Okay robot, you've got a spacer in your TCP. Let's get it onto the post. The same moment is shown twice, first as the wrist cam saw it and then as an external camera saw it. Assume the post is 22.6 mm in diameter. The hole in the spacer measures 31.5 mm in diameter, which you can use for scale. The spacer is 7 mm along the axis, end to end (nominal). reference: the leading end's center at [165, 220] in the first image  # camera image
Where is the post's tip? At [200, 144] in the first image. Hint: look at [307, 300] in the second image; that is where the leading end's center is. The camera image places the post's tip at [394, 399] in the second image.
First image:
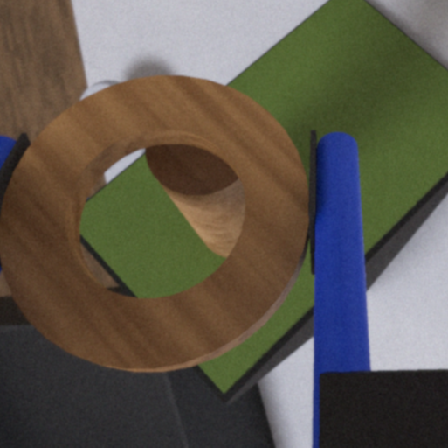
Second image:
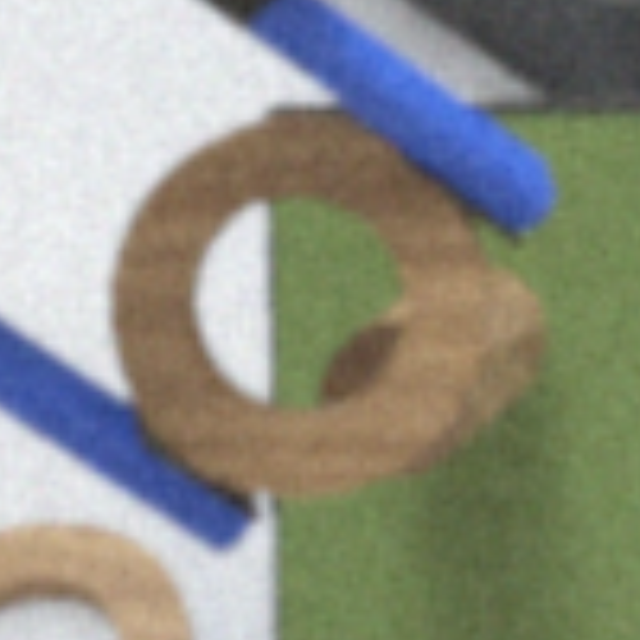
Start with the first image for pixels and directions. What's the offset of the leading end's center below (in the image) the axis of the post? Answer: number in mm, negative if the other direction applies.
+18.7
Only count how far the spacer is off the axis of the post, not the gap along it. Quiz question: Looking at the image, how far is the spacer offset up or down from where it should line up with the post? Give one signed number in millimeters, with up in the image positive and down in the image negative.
-18.7 mm
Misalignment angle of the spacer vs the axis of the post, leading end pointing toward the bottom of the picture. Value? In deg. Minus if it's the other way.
+1
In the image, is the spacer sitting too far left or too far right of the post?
Left
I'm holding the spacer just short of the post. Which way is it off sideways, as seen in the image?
Left.
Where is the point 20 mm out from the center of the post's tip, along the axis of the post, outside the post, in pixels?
[177, 99]
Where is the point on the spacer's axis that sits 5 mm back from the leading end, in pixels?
[158, 212]
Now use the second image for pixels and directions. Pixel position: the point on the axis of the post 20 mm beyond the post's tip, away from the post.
[361, 425]
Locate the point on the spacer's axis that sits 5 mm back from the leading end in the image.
[298, 306]
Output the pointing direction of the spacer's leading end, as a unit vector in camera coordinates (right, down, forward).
[0.04, -0.01, 1.00]
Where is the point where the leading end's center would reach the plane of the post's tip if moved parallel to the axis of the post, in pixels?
[320, 292]
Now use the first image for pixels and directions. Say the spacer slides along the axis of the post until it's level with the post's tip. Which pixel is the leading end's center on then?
[174, 231]
